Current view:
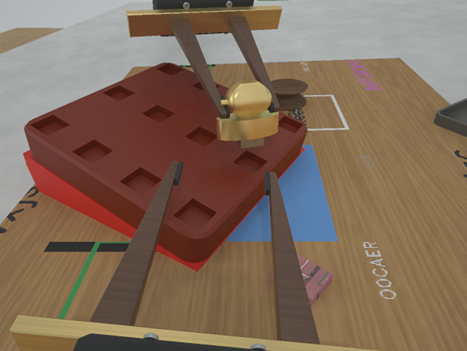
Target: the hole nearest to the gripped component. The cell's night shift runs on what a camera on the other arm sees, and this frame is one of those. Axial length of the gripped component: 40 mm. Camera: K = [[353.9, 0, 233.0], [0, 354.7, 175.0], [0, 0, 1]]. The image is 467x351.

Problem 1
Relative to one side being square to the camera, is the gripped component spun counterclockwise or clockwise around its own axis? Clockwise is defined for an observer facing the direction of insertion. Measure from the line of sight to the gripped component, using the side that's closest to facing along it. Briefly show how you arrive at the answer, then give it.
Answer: Across its tip, its midline runs from (237, 144) to (258, 141)
Square to the camera, that would run from (236, 142) to (259, 142)
So it's rolled about 20° counterclockwise
Answer: counterclockwise
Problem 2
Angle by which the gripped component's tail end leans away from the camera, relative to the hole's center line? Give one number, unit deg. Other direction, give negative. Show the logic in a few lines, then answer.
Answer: If it were straight, the gripped component would be seen about 54° from end-on
It's seen about 67° from end-on
Its tail end leans 67 - 54 = 13° away from the camera, so its tip points towards the camera
Answer: 13
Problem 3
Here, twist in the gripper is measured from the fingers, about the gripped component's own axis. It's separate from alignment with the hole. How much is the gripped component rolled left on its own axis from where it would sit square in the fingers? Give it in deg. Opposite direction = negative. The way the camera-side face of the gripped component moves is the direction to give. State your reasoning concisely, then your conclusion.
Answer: Across its tip, its midline runs from (237, 144) to (258, 141)
Square in the fingers, that would run from (237, 144) to (258, 141)
So it's rolled about 0°
Answer: 0
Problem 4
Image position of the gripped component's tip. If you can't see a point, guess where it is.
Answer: (248, 142)
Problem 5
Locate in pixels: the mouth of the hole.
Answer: (250, 161)
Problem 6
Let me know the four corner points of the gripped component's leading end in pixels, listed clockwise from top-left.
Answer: (233, 140), (254, 137), (262, 145), (241, 148)
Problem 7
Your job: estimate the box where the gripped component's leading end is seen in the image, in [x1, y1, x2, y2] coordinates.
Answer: [233, 137, 262, 148]
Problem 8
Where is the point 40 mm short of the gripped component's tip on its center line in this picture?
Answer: (248, 82)
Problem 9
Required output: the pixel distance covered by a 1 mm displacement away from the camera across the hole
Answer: 0.9
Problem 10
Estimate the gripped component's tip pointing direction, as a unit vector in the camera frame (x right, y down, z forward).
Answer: [0.02, 0.88, 0.47]
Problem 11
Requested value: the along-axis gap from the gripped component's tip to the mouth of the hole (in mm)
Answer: 15.7 mm
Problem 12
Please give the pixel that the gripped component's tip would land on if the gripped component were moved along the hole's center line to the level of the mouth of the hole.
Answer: (244, 160)
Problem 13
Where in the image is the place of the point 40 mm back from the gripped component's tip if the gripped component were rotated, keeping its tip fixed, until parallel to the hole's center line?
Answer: (259, 88)
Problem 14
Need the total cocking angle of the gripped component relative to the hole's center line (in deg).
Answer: 17°
